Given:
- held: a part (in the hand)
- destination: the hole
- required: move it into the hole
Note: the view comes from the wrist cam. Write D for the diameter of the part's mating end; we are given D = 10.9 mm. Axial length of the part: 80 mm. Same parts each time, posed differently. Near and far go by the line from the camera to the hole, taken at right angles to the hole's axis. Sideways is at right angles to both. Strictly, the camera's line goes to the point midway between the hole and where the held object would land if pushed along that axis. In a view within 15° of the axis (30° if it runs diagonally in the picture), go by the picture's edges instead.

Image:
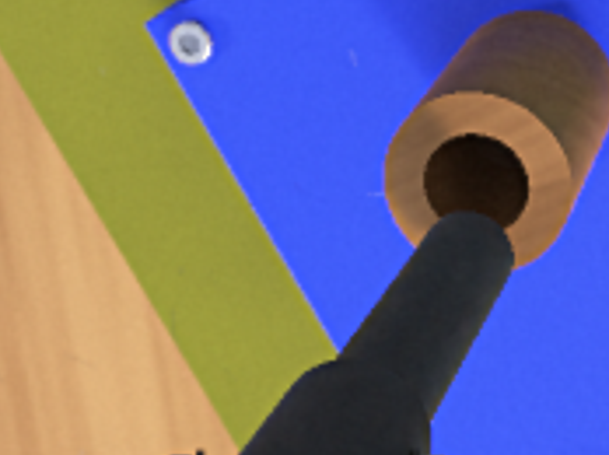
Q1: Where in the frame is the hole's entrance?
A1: (476, 184)

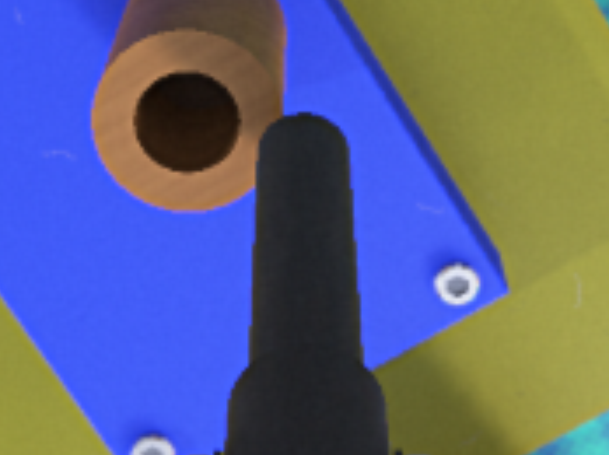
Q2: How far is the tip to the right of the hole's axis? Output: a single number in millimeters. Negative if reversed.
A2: 13.9
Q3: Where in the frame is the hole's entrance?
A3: (187, 122)

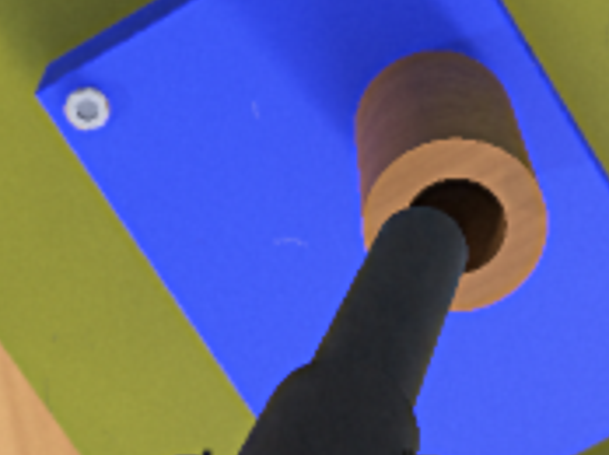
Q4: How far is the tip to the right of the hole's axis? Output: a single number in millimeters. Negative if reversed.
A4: -4.3
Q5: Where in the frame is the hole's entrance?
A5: (455, 226)

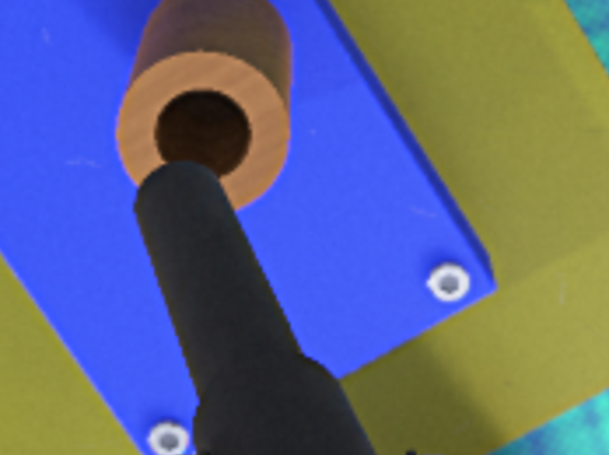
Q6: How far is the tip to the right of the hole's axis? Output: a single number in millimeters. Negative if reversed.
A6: -1.6
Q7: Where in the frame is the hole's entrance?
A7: (203, 134)

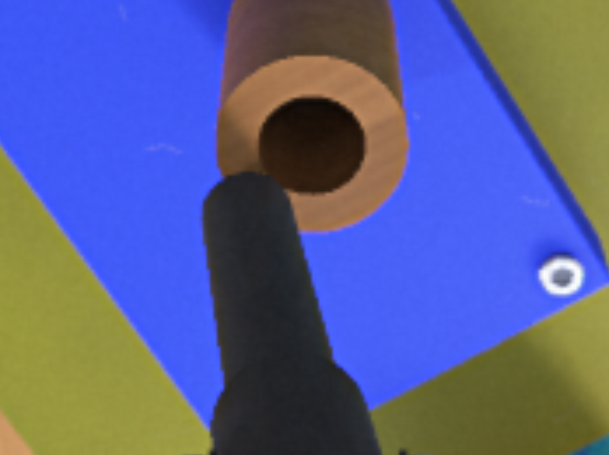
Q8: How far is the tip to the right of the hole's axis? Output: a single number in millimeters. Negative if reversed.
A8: -7.4
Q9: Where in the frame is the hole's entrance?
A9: (311, 145)

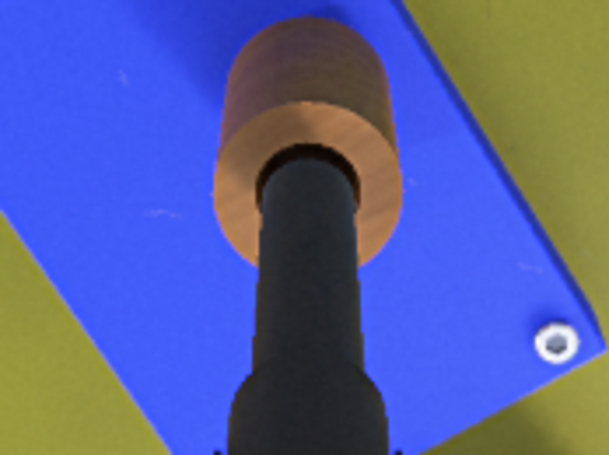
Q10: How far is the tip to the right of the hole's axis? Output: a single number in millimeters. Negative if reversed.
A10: 0.0
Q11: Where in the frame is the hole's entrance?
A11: (308, 193)

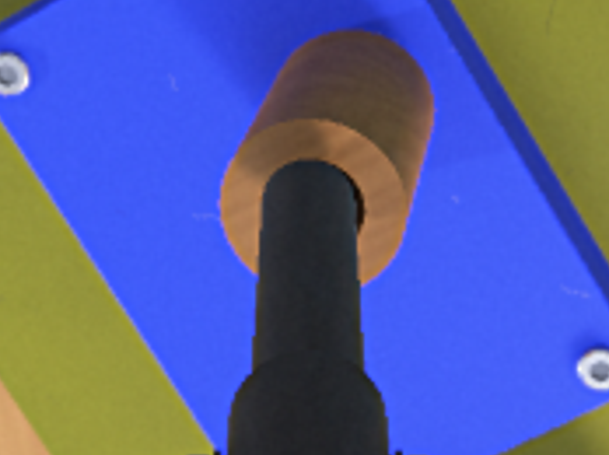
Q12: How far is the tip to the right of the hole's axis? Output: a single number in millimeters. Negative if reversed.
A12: -0.9
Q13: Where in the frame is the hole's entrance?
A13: (312, 209)

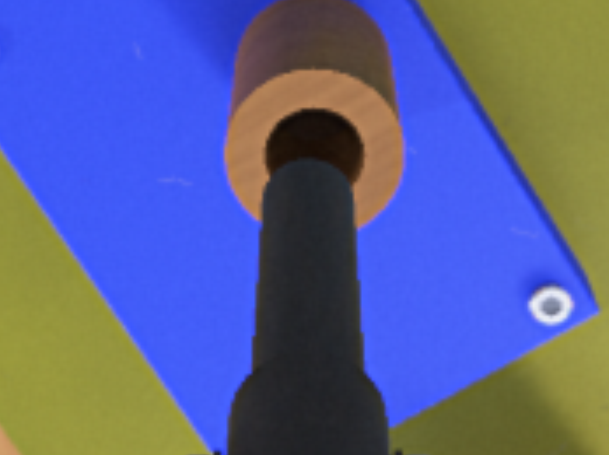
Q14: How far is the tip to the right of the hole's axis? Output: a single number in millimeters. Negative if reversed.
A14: -0.8
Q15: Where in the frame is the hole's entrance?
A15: (314, 155)
